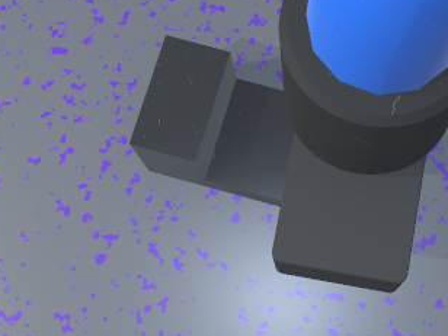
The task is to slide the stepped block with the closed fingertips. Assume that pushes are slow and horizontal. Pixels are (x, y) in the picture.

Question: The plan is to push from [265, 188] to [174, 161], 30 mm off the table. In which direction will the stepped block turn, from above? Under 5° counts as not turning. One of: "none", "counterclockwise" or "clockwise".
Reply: clockwise

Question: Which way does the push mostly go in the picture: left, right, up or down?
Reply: left
